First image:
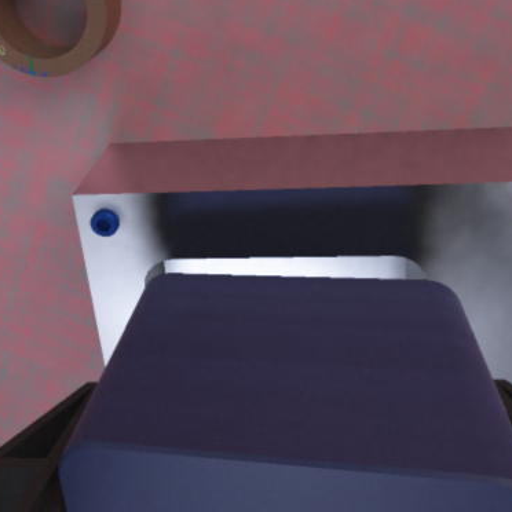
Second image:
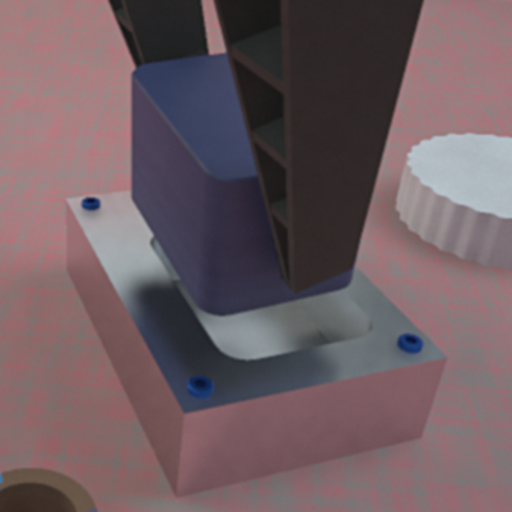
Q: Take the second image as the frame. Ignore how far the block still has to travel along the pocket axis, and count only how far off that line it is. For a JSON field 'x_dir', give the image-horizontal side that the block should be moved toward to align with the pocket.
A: right
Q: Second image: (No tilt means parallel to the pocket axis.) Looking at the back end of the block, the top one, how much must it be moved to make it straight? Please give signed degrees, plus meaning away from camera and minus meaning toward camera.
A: +5°
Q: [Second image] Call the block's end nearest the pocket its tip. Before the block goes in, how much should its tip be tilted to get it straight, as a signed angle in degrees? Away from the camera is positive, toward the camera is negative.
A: -5°
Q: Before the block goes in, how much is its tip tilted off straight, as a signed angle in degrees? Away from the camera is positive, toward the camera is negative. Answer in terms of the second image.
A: +5°
